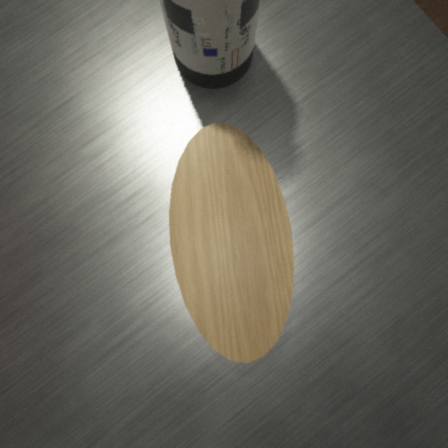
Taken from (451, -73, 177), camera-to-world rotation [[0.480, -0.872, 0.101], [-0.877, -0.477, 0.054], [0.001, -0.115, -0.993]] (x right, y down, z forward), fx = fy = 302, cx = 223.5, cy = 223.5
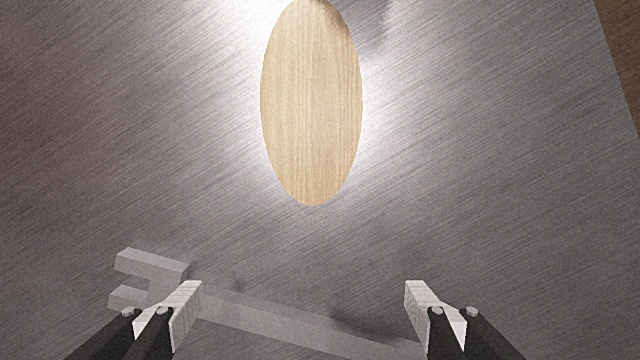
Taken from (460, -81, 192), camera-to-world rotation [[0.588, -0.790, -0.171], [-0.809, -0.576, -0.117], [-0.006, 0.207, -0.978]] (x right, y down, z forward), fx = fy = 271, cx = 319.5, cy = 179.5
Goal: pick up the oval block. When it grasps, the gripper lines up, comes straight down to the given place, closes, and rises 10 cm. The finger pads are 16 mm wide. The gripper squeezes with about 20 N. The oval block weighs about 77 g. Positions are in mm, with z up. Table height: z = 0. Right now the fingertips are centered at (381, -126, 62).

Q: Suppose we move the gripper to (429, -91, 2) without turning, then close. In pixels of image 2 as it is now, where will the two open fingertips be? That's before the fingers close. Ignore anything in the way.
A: (231, 166) and (384, 166)

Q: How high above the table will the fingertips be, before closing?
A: 2 mm

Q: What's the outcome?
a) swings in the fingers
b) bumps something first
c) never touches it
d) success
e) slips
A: d
